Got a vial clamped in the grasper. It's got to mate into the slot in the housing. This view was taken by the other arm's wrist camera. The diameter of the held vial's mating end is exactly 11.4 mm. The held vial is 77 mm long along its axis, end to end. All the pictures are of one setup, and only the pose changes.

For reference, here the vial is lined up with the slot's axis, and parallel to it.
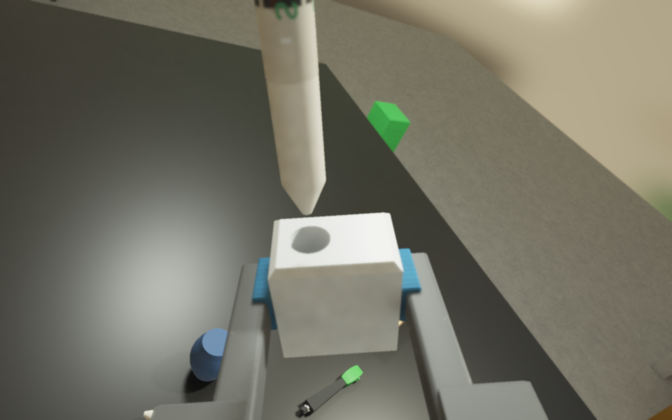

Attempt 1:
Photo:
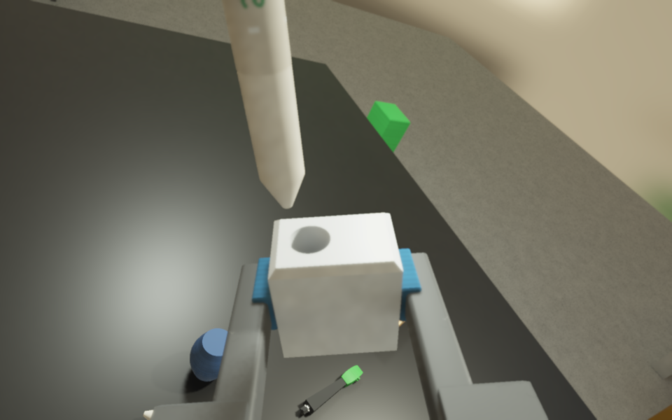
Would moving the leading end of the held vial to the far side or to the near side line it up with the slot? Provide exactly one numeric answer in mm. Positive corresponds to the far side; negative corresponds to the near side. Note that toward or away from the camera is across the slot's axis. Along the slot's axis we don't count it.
0
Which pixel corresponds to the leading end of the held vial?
[287, 205]
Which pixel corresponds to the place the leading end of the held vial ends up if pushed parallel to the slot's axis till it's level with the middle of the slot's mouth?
[292, 242]
